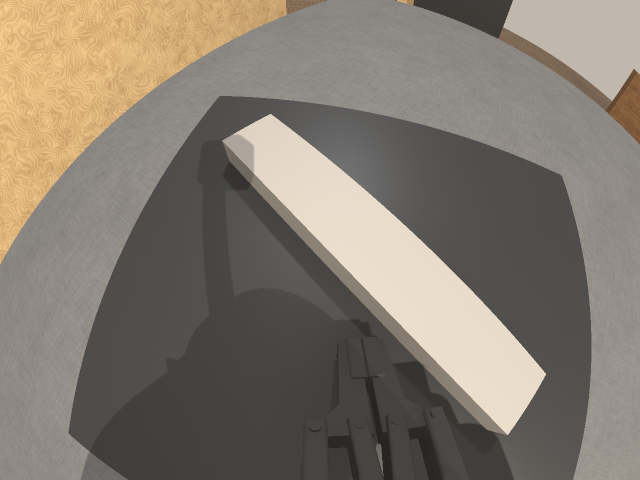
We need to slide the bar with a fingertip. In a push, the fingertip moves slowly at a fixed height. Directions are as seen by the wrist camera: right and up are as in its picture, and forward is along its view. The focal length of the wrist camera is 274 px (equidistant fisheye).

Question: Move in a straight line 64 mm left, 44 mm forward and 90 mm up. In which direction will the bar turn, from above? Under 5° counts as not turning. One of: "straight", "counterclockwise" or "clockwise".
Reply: straight

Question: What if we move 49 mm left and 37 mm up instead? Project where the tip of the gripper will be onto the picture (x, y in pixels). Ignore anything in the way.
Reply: [254, 271]
